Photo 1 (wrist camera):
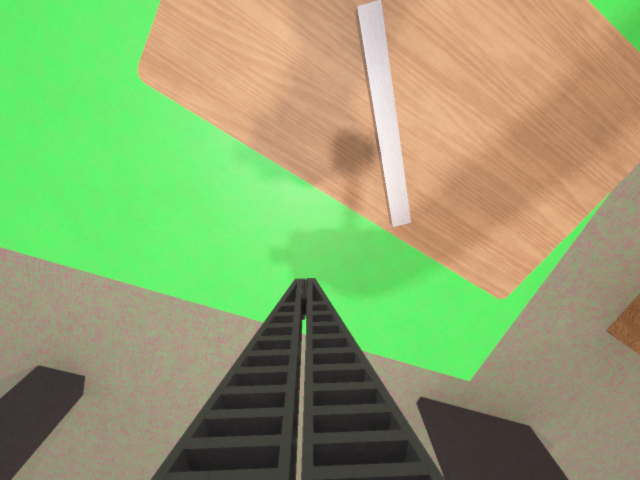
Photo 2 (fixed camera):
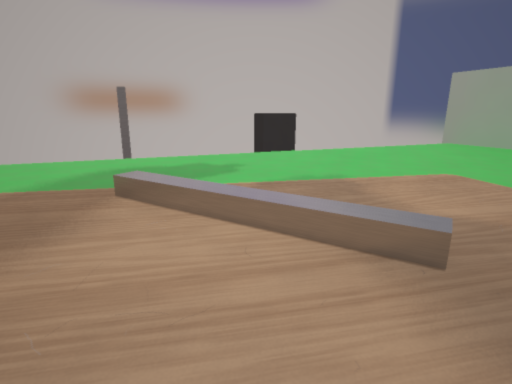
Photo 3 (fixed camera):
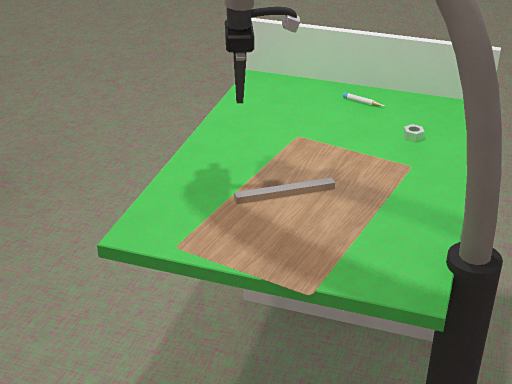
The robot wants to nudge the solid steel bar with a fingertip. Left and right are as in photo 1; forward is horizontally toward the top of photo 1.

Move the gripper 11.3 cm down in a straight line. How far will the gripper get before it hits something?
All the way
